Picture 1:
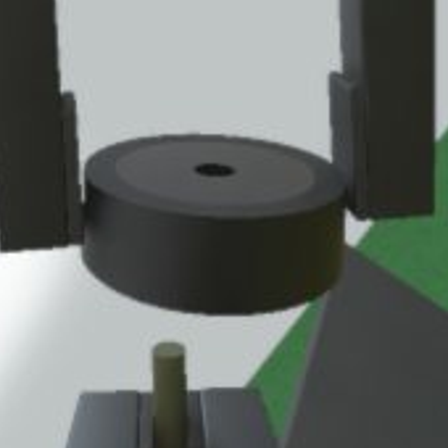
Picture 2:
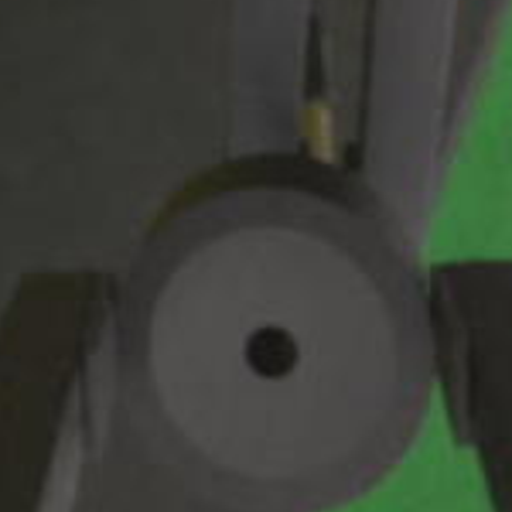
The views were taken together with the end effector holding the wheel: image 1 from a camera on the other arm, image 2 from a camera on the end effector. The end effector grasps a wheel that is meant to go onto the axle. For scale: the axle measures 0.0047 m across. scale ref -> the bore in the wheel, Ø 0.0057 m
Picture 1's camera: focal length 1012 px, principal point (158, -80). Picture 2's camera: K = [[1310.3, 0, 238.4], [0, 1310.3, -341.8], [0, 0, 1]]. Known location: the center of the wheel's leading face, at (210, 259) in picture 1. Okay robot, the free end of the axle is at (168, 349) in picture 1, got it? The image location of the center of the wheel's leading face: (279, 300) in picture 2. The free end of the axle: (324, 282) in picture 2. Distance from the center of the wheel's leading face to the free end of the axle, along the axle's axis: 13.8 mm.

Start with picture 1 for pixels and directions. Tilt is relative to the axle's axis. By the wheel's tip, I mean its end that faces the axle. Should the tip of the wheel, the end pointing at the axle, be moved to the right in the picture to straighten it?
Yes
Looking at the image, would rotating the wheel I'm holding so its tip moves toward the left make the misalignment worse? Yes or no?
Yes
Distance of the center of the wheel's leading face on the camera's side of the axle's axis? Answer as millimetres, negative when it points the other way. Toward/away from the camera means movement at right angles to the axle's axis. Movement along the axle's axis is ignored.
4
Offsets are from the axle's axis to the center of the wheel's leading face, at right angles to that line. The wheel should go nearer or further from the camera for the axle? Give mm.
Further, 4 mm.
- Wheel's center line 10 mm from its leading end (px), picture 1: (213, 185)
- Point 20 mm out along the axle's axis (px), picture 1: (164, 205)
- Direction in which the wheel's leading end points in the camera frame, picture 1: [-0.04, 1.00, 0.07]
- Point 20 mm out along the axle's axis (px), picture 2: (330, 365)
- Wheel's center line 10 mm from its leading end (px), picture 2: (272, 342)
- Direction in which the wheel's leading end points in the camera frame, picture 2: [0.10, 0.03, 0.99]
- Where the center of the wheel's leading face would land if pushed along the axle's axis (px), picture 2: (279, 248)
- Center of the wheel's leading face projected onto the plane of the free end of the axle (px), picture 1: (213, 361)
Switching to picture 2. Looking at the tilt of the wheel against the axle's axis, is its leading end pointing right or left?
Right
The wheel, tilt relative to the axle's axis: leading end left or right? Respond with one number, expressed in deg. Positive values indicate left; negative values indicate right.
-4
